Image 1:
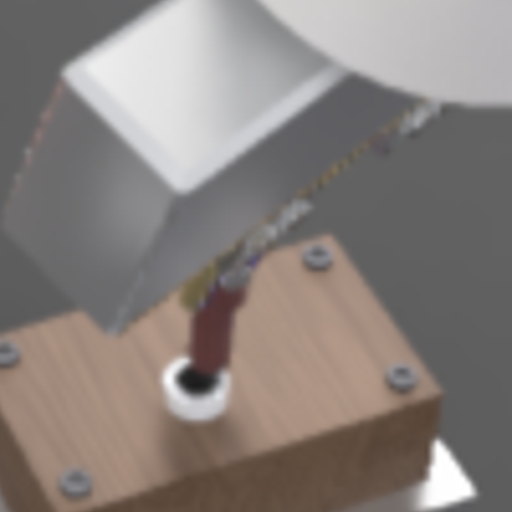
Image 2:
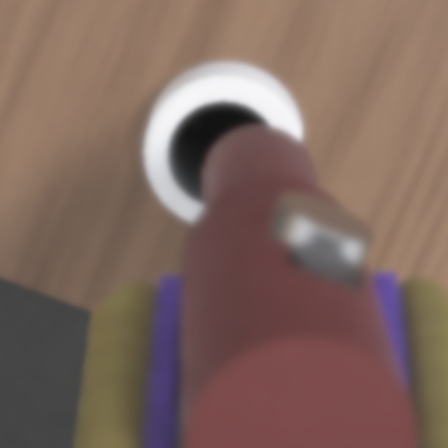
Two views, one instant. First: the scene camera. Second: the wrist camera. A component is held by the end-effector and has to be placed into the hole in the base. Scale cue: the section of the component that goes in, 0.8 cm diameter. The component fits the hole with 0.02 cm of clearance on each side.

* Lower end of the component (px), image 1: (208, 358)
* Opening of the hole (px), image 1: (196, 379)
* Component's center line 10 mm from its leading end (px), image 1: (213, 318)
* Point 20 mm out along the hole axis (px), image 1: (200, 302)
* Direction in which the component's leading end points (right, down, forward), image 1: [-0.04, 0.81, 0.58]
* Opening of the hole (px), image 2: (223, 154)
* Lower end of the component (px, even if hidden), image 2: (258, 176)
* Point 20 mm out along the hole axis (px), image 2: (213, 255)
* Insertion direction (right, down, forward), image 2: [-0.06, -0.19, 0.98]
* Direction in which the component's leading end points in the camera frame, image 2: [-0.12, -0.19, 0.97]
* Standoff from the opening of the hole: 4 mm
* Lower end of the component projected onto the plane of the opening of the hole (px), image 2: (259, 160)
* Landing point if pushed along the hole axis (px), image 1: (208, 373)
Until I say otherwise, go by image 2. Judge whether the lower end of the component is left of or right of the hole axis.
Right
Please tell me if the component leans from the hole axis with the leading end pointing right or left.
Left
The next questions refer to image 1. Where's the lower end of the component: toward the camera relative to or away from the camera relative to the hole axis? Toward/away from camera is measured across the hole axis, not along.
Away
